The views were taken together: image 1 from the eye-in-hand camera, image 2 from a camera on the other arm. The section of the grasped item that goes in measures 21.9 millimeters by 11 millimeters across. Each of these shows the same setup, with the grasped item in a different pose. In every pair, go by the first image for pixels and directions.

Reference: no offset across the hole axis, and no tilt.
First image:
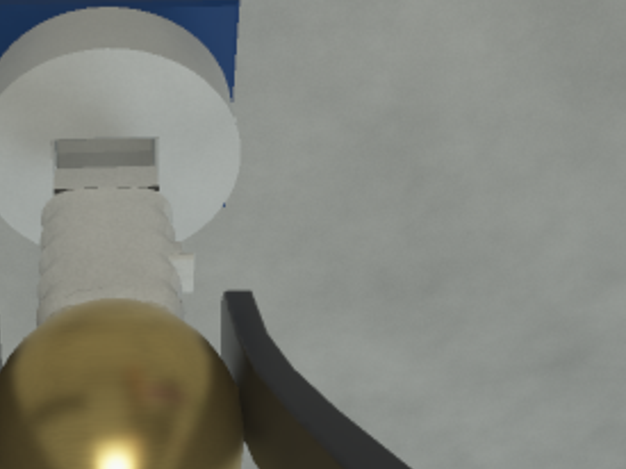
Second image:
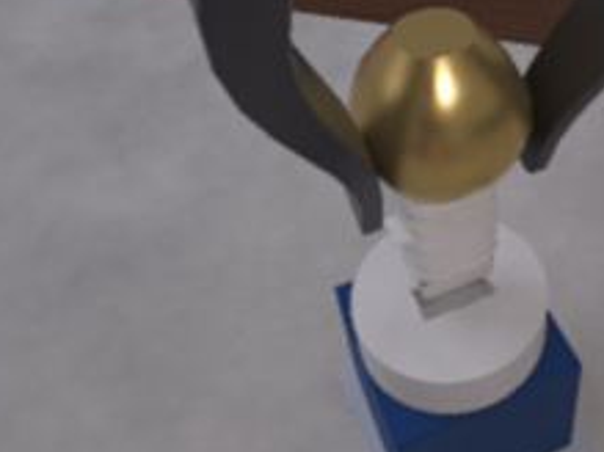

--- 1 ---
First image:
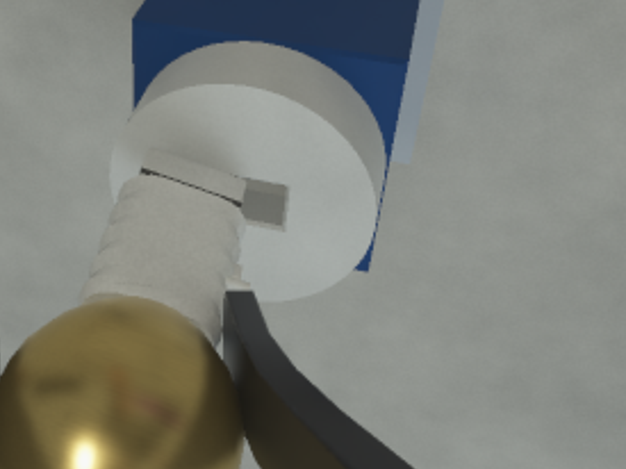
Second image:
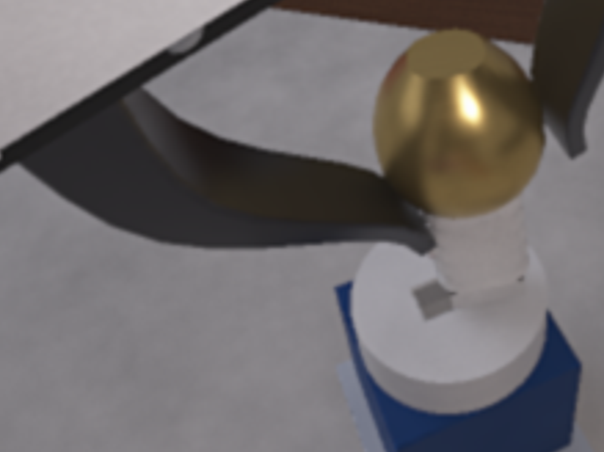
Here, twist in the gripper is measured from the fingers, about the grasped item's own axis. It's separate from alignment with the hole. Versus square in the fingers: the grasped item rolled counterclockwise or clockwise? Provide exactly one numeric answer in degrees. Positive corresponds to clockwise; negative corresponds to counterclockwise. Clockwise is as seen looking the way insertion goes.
14
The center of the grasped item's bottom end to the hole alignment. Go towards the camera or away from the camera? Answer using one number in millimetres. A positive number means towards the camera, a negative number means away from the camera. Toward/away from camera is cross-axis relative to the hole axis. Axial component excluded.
-2
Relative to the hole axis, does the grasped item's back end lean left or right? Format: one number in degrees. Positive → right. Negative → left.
5
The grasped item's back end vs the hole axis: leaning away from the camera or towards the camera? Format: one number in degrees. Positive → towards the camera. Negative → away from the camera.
-2
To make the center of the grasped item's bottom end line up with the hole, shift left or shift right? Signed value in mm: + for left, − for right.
-10
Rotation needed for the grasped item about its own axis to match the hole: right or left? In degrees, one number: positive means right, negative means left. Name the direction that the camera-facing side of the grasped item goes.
-16
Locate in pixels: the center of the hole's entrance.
(233, 199)
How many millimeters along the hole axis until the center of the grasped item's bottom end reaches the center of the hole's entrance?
2 mm

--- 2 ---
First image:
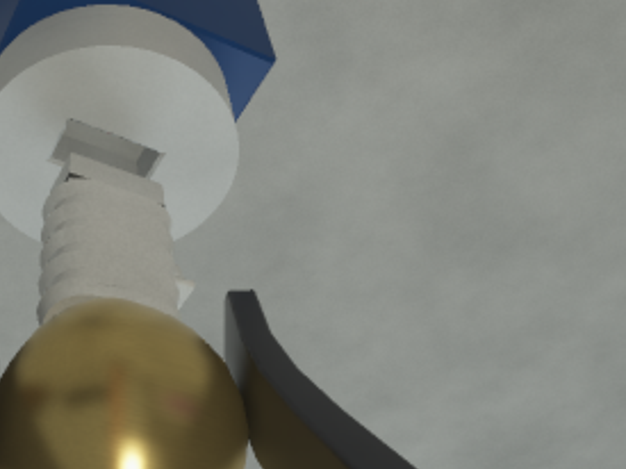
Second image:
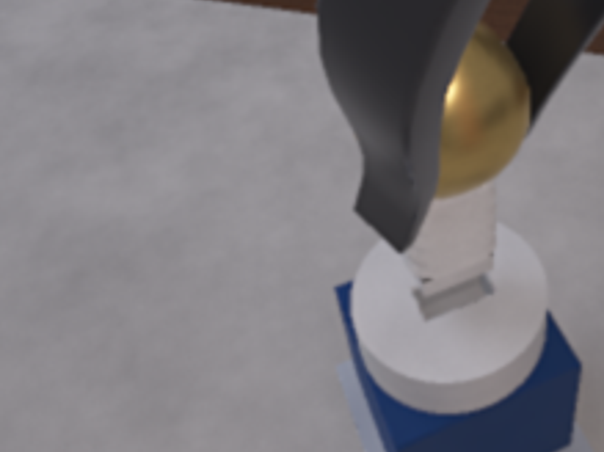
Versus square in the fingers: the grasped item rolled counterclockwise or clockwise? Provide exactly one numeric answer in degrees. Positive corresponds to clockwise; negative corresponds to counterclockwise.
26
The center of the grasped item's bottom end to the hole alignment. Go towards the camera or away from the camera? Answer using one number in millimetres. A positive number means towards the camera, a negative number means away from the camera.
0
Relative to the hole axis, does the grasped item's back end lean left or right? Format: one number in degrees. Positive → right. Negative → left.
0
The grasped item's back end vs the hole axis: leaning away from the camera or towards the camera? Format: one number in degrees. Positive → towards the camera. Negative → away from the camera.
0
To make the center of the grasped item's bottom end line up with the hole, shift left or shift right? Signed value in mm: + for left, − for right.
0
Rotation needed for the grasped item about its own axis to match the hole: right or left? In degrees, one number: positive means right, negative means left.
0
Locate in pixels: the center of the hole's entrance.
(105, 157)
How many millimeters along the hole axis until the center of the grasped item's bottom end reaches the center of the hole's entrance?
10 mm

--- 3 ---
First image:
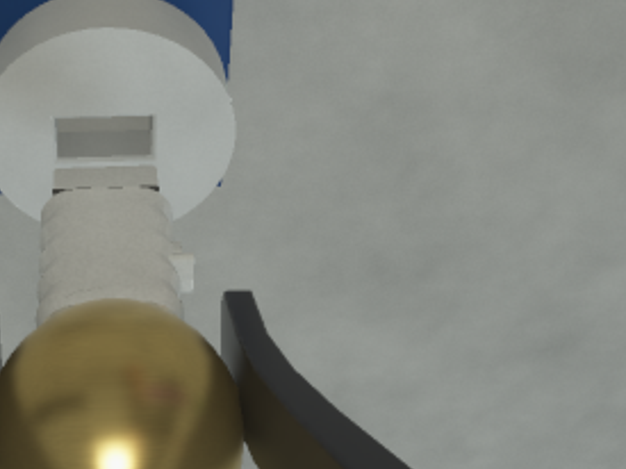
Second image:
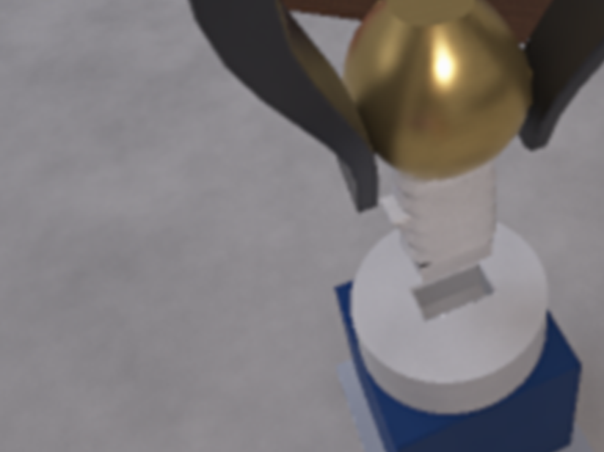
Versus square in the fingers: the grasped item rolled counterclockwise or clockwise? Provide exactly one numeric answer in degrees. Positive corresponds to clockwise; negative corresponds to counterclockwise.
0
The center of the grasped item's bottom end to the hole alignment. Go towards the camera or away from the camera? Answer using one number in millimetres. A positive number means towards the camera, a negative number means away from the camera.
0
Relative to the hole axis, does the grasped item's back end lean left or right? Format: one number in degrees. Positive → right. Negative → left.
0
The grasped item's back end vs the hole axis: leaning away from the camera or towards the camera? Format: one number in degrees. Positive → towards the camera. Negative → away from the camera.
0
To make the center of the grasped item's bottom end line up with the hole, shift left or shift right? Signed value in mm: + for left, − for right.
0
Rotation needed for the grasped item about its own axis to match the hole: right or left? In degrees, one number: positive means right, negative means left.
0
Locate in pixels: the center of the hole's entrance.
(104, 139)
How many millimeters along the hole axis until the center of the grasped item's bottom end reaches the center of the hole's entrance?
17 mm
